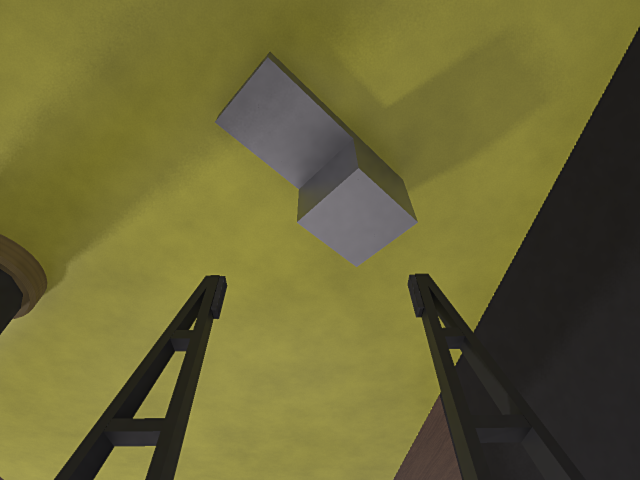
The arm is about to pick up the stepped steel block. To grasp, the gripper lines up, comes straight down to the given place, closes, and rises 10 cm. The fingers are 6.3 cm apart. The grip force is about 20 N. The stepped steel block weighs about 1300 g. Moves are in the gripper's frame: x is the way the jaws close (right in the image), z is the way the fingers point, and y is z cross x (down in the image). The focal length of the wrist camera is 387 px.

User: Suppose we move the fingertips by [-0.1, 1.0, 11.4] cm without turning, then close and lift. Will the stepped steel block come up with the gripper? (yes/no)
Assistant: no

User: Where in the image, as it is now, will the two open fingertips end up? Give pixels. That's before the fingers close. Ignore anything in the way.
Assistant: [262, 156] and [368, 156]
